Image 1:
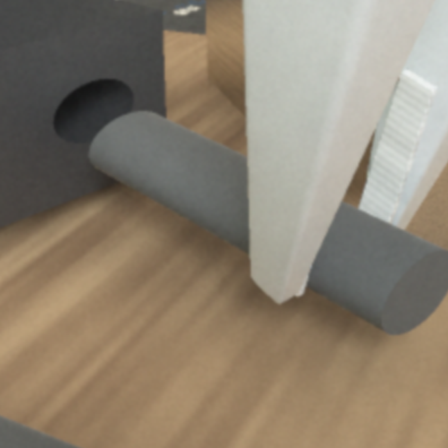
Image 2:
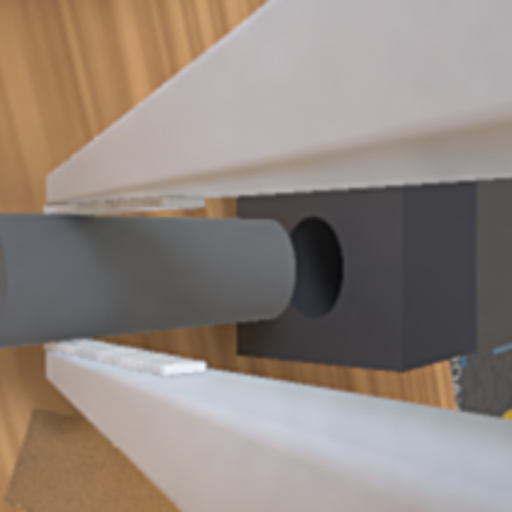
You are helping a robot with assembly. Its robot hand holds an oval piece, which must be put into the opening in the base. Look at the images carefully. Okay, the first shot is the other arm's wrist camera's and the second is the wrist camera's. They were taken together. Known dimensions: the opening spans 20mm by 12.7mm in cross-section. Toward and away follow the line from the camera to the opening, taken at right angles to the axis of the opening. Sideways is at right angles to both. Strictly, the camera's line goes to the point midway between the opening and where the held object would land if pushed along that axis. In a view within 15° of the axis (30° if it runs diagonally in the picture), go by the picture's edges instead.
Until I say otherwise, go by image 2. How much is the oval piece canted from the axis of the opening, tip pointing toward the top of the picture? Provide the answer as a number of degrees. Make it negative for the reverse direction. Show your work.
Tip at [268, 269]
50 mm back along its center line: [76, 277]
If it were straight, that would be at [92, 277]
The difference has a component of 1.1 px toward the top of the picture
At about 6.77 px/mm, that's 1.1 / 6.77 = 0.2 mm
Its tail end leans asin(0.2 / 50) = 0° that way
So: 0
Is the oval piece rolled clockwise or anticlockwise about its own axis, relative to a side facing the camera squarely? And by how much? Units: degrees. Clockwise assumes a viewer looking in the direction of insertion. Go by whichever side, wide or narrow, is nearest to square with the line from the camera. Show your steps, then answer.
Across its tip, its midline runs from [268, 220] to [268, 317]
Square to the camera, that would run from [265, 220] to [271, 318]
So it's rolled about 3° clockwise
So: Clockwise, 3°
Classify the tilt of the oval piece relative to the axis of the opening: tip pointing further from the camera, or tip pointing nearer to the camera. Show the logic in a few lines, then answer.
If it were straight, the oval piece would be seen about 30° from end-on
It's seen about 34° from end-on
Its tail end leans 34 - 30 = 4° further from the camera, so its tip points nearer to the camera
So: Nearer
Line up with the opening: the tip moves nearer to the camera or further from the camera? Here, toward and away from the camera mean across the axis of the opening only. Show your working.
Image 2: tip at [268, 269], opening at [312, 267]
Image 1: tip at [127, 141], opening at [94, 110]
Let g be the gap along the axis, d the offset away from image 2's camera, and s the offset downward in image 2
s ≈ -0.1 mm
In image 2 it looks 8.0 mm out along the axis: 0.46 g + 0.89 d = 8.0
In image 1 it looks 3.1 mm across the axis (down is positive): 0.81 d - 0.58 s = 3.1
Solving: g = 10.1 mm, d = 3.8 mm
So: Nearer
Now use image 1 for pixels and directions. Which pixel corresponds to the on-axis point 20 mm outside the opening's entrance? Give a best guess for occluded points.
[158, 136]
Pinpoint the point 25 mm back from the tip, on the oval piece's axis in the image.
[216, 186]
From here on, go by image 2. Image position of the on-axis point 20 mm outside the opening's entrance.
[258, 270]
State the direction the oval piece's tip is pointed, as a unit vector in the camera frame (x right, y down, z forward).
[0.75, 0.00, 0.67]
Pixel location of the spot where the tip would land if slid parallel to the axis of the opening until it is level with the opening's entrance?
[295, 267]
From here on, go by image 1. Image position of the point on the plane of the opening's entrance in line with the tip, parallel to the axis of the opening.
[96, 127]
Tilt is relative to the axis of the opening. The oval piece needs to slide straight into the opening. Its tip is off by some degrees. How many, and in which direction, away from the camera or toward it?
2 degrees, toward the camera.
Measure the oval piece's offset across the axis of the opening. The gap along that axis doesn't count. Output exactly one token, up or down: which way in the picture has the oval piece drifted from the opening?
down
